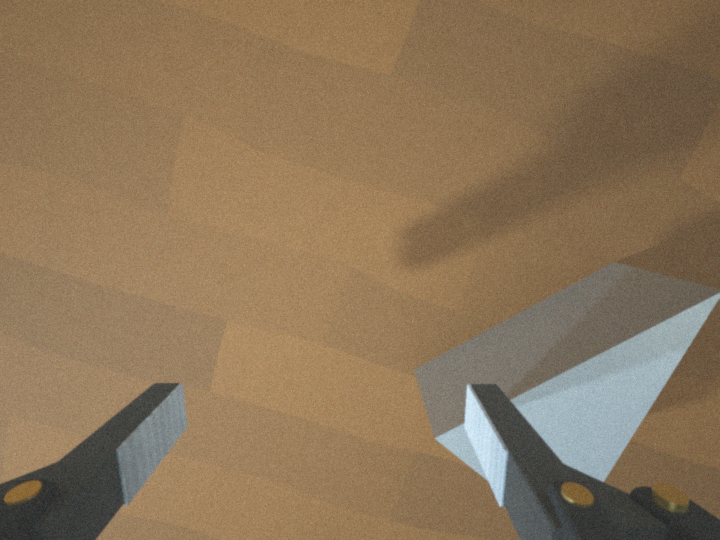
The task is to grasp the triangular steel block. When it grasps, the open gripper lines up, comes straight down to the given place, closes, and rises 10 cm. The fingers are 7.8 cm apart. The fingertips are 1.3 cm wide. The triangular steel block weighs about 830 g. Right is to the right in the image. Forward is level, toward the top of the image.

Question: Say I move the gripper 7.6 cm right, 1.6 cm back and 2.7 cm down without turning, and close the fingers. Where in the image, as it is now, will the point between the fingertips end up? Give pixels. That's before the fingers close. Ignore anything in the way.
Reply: (544, 403)

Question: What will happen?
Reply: A finger hits the triangular steel block on the way in.

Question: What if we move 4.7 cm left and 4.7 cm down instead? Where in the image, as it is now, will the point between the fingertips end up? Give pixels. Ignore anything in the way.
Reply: (221, 340)

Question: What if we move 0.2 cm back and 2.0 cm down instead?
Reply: (331, 376)

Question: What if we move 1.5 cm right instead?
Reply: (378, 405)

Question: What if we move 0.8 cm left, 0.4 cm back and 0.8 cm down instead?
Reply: (302, 403)
